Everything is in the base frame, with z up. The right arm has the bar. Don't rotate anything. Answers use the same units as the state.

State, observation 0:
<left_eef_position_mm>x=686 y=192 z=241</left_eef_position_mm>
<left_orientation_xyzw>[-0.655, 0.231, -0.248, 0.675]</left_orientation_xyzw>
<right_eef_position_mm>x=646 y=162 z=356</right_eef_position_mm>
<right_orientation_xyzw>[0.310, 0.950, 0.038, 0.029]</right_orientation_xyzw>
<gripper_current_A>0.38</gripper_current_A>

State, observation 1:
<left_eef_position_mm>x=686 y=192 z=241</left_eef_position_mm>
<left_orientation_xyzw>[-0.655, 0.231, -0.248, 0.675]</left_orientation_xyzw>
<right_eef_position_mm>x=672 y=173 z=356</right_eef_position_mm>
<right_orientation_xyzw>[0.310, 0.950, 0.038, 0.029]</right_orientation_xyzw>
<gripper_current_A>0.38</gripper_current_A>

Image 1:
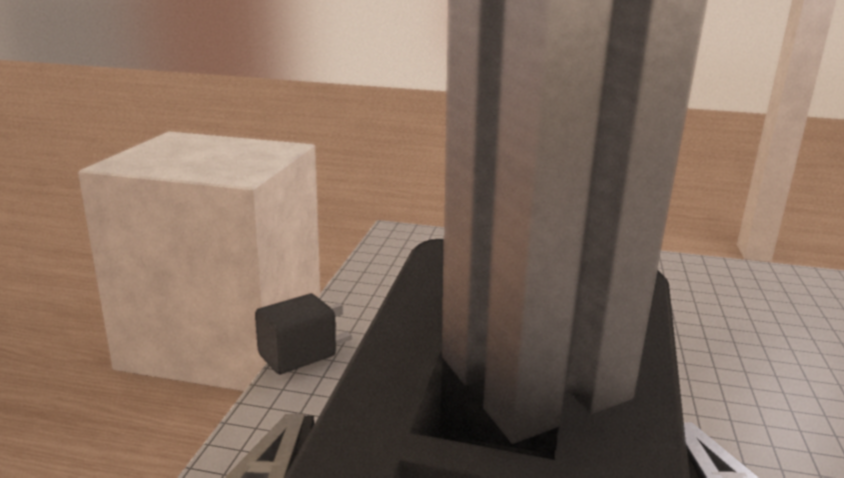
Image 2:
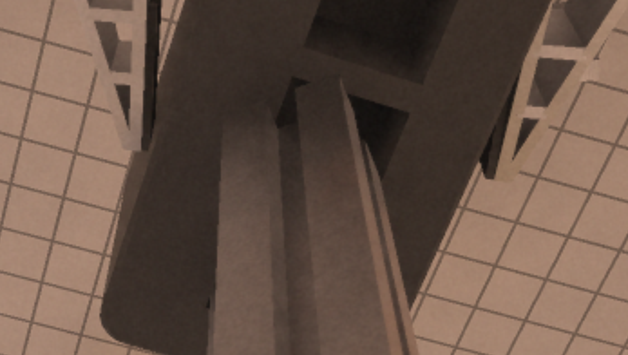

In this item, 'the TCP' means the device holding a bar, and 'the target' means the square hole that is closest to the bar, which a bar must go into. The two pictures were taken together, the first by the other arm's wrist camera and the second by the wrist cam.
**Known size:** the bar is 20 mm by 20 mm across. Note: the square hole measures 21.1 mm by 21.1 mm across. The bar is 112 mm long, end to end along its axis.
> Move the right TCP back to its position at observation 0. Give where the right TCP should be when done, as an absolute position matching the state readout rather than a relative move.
x=646 y=162 z=356
